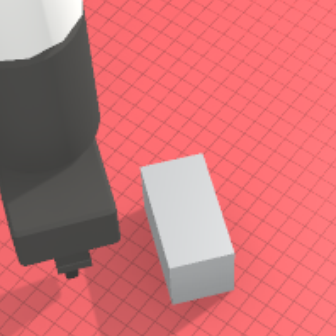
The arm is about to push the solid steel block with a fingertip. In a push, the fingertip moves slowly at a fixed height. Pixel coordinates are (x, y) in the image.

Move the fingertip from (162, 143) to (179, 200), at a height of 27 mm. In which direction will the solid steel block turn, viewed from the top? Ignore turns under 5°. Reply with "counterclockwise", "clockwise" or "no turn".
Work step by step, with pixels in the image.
In the image, it goes mostly down.
The center of mass is at (187, 229). Projected to the push's height, it's at (187, 221).
The push's line passes through the center of mass.
Pushing down, through the center of mass, slides it with almost no turn.
Answer: no turn
